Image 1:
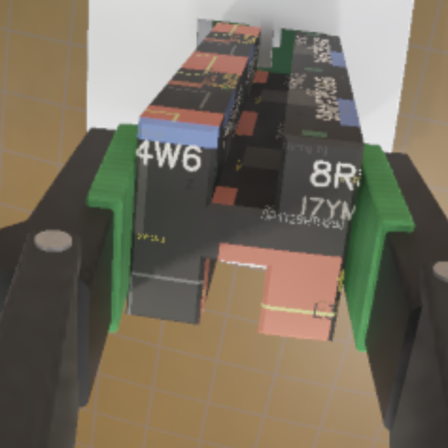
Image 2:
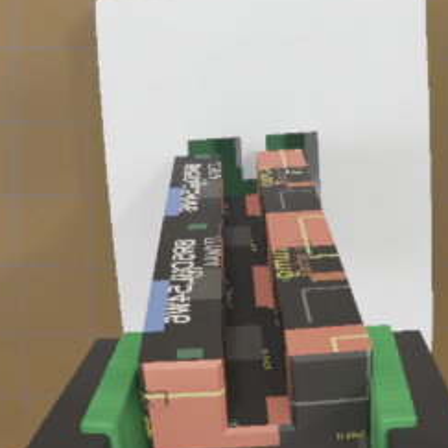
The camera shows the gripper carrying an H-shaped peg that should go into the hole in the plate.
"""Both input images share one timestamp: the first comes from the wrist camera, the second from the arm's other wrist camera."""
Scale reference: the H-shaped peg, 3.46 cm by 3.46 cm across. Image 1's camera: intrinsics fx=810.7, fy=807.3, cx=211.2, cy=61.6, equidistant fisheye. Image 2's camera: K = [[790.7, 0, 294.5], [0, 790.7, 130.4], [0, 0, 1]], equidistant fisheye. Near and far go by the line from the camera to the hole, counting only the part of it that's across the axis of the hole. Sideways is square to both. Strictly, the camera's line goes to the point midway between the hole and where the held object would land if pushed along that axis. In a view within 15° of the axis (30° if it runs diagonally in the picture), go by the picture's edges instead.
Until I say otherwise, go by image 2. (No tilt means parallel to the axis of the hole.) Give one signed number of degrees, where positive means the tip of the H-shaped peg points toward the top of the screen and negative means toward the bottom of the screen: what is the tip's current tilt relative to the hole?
7
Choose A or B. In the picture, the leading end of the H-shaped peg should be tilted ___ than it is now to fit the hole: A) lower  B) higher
A
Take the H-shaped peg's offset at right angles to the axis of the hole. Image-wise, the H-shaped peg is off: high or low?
Low
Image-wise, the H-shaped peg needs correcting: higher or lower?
Higher
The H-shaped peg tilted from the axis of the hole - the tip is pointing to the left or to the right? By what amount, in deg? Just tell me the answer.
4° right
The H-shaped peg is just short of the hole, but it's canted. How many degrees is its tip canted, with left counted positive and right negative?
-4°
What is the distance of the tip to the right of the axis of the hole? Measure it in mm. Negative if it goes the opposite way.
-4.9
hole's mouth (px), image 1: (256, 87)
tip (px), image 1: (272, 88)
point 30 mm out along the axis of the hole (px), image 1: (239, 124)
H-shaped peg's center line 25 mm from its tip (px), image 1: (267, 109)
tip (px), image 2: (241, 211)
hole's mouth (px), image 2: (256, 200)
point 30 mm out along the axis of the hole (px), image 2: (270, 225)
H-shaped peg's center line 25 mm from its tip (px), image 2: (243, 245)
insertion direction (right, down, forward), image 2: [-0.16, -0.12, 0.98]
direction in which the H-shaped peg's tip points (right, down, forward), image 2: [-0.09, -0.25, 0.96]
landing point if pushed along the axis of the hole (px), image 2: (239, 207)
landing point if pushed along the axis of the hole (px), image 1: (274, 83)
